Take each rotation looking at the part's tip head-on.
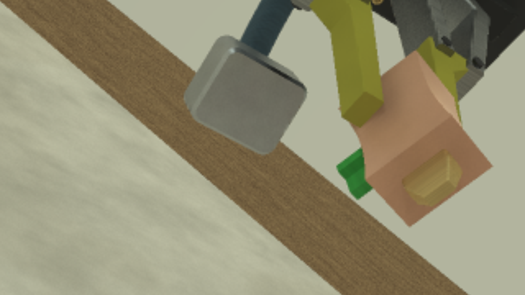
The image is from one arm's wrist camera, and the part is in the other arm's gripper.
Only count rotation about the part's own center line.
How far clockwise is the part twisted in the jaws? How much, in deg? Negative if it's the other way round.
18

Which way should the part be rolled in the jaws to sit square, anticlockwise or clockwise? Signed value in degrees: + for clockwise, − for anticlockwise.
-18

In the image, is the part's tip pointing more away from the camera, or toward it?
Toward
